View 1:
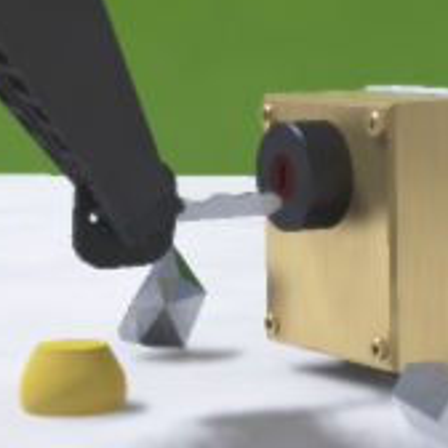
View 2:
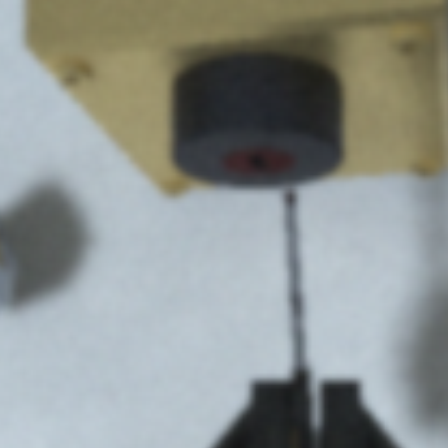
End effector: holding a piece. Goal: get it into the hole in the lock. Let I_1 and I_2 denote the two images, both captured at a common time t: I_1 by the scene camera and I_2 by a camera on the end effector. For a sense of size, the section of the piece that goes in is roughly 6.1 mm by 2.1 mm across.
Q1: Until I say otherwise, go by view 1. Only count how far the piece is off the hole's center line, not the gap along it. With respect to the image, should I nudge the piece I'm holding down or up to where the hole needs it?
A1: up

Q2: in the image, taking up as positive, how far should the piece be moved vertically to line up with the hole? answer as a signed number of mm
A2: +6.0 mm

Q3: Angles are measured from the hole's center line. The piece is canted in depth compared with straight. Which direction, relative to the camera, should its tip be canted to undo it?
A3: Toward the camera

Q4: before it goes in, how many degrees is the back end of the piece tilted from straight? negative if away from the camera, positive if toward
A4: +2°

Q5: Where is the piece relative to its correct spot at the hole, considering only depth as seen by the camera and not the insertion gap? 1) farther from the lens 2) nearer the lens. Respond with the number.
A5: 2

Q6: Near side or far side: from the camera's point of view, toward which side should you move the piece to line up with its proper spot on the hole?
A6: Far side

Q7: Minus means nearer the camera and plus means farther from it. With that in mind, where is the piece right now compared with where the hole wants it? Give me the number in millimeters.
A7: -3.3 mm
